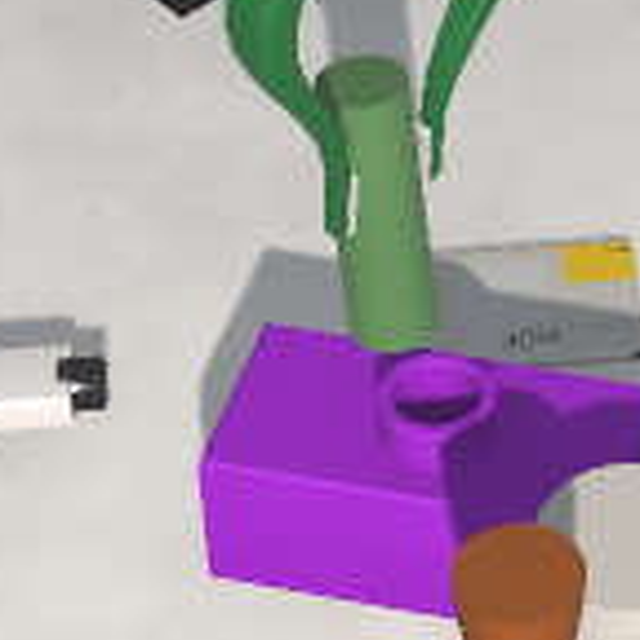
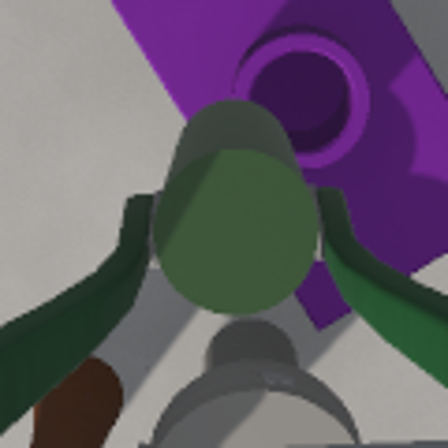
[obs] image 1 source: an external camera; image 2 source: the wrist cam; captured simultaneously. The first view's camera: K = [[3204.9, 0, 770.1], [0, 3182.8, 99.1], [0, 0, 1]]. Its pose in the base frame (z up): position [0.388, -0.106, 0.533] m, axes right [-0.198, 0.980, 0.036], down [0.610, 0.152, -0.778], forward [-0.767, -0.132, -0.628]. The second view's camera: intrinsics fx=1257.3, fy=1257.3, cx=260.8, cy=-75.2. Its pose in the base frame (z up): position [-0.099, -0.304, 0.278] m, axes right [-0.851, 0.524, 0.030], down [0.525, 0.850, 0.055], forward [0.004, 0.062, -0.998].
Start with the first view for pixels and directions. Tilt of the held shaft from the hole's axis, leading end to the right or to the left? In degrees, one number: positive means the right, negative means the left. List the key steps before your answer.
Leading end at (394, 324)
50 mm back along its center line: (367, 128)
If it were straight, that would be at (385, 139)
The difference has a component of 17.3 px to the left
At about 5.12 px/mm, that's 17.3 / 5.12 = 3.4 mm
Its rear end leans asin(3.4 / 50) = 4° that way, so its leading end points to the right
So: +4
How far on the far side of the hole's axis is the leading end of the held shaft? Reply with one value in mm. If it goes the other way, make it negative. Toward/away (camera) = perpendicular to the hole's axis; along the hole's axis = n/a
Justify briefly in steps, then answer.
Leading end at (394, 324), hole at (436, 392)
Gap along the axis ≈ 30.5 mm
Pushed straight in, it lands at (400, 429)
Its miss has a component of 34.7 px nearer to the camera
Scale that way ≈ 3.27 px/mm
Offset = 34.7 / 3.27 = 10.6 mm
So: -10.6
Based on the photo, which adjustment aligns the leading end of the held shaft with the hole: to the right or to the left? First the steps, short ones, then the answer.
Leading end at (394, 324), hole at (436, 392)
Gap along the axis ≈ 30.5 mm
Pushed straight in, it lands at (400, 429)
Its miss has a component of 38.0 px to the left
Scale that way ≈ 4.71 px/mm
Offset = 38.0 / 4.71 = 8.1 mm
So: Right
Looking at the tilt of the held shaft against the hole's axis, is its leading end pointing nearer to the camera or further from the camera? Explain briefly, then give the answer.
If it were straight, the held shaft would be seen about 47° from end-on
It's seen about 52° from end-on
Its rear end leans 52 - 47 = 5° further from the camera, so its leading end points nearer to the camera
So: Nearer
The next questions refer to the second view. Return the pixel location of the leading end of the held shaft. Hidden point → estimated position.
(233, 156)
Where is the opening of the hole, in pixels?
(302, 101)
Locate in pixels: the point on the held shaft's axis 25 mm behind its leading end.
(234, 181)
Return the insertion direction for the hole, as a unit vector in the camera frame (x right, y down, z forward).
[-0.03, -0.06, 1.00]
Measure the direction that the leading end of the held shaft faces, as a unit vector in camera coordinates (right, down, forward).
[-0.03, 0.05, 1.00]
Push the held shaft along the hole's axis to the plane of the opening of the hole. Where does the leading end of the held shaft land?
(232, 117)
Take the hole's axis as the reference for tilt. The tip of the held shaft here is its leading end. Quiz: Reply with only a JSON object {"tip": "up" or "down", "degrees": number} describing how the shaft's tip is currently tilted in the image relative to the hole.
{"tip": "down", "degrees": 6}
